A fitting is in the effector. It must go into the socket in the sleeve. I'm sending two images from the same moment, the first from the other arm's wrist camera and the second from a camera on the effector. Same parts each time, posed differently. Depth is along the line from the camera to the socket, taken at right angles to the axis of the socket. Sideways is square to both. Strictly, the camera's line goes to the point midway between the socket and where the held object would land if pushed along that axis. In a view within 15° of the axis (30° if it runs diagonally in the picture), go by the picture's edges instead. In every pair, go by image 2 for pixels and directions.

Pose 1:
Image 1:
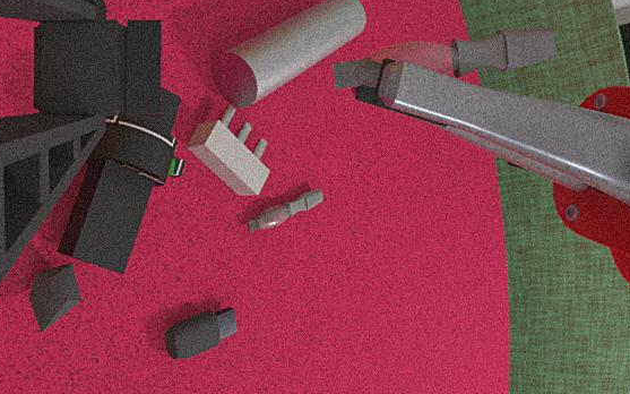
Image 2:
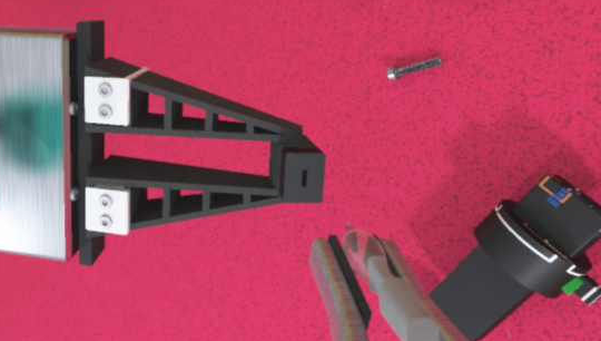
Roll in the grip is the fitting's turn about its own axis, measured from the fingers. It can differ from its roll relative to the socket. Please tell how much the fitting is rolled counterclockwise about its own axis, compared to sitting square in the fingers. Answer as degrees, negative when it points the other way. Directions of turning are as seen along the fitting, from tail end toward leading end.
4
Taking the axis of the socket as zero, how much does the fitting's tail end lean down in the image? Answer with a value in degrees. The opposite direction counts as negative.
-8
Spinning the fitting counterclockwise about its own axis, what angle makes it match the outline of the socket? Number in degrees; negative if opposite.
-5
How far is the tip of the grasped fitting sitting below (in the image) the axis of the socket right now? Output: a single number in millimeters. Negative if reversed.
1.4
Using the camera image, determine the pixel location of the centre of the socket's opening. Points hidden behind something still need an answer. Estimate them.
(304, 178)
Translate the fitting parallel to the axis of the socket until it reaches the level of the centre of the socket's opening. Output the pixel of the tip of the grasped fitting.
(307, 182)

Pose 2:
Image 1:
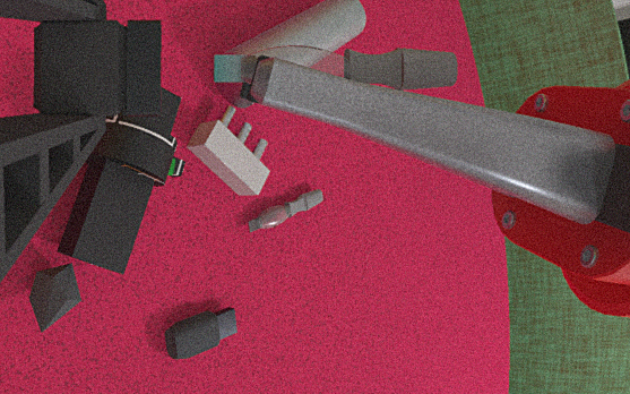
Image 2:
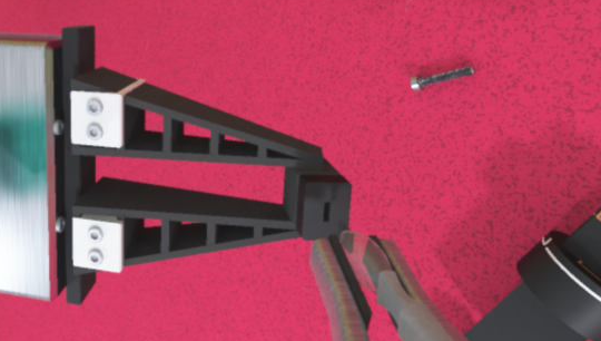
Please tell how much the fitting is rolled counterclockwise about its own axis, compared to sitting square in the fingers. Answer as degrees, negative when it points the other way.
0
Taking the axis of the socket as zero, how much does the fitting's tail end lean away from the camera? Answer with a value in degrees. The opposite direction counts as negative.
0
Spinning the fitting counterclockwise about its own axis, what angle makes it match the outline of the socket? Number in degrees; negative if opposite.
0
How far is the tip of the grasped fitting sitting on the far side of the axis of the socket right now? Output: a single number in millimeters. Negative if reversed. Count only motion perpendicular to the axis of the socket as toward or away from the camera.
0.0
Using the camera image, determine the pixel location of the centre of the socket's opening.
(326, 211)
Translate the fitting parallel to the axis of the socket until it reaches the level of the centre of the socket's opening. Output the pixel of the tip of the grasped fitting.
(326, 211)

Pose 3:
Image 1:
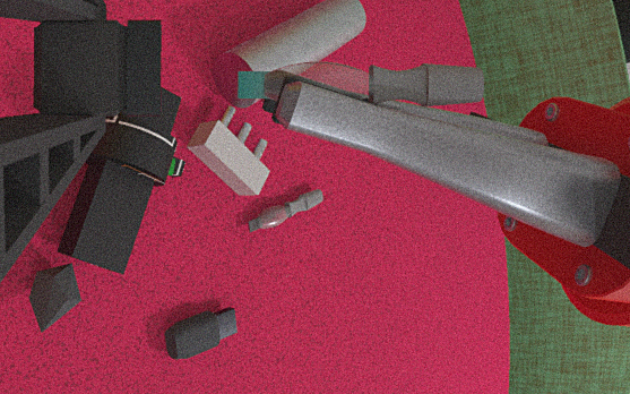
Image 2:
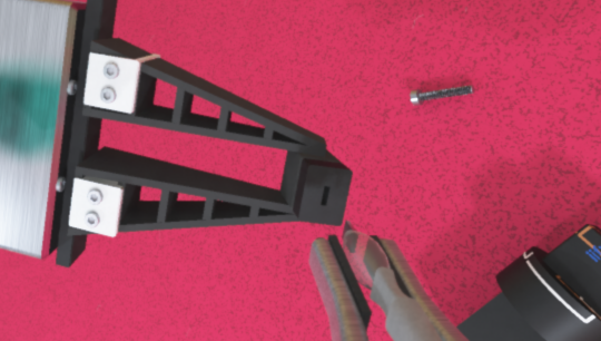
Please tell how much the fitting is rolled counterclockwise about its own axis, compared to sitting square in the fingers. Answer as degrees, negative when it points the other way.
-9
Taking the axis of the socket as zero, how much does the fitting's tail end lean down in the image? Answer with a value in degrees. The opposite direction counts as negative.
-1
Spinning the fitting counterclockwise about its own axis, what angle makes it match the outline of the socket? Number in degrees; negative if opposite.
1
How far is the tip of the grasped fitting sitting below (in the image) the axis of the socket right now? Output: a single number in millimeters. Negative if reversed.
3.2
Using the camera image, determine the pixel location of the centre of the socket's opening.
(325, 195)
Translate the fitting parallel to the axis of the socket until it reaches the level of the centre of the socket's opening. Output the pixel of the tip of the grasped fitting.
(325, 206)

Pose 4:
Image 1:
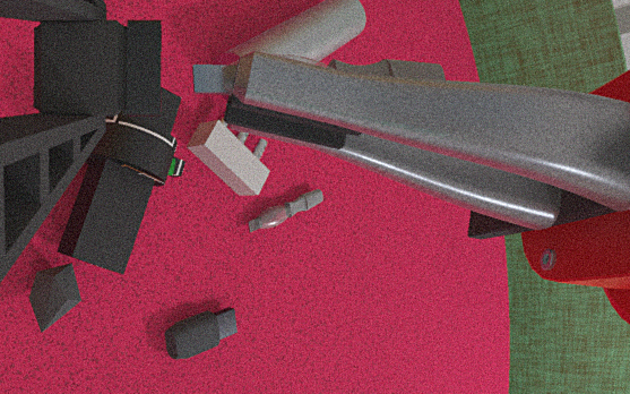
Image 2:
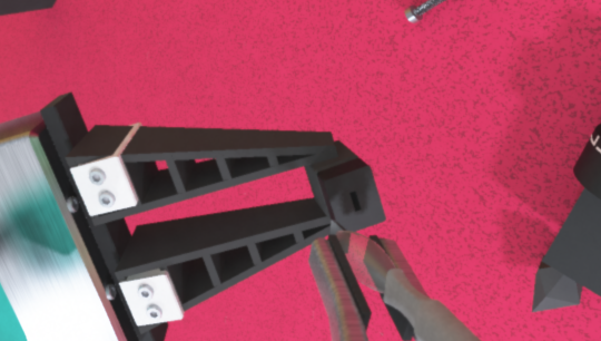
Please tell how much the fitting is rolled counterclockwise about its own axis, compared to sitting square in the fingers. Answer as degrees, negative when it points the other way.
-3
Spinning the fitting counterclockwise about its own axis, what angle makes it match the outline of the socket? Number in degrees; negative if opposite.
24
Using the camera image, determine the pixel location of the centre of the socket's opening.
(355, 201)
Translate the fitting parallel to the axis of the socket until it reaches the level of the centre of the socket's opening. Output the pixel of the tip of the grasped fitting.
(324, 218)

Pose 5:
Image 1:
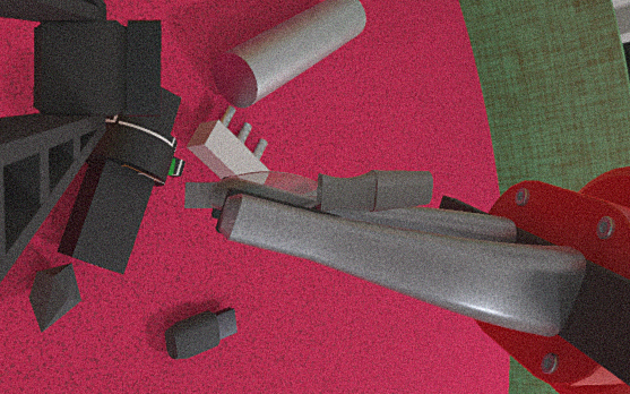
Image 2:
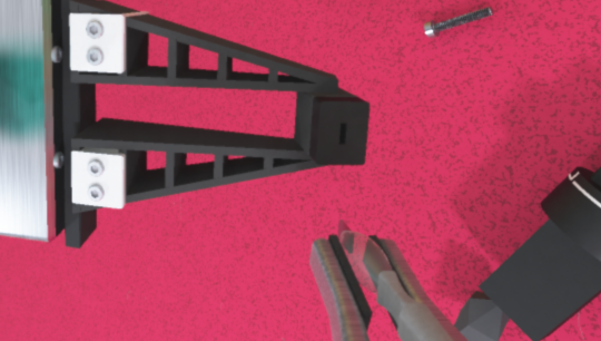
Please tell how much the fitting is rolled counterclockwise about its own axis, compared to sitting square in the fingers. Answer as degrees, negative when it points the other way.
0
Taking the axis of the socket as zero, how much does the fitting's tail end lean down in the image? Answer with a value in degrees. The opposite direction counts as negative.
0
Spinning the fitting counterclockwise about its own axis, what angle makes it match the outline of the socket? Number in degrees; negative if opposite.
0
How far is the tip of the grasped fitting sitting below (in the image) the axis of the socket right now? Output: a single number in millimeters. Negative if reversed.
24.6
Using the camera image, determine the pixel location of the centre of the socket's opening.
(343, 133)
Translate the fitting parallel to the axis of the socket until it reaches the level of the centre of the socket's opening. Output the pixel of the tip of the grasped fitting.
(333, 220)
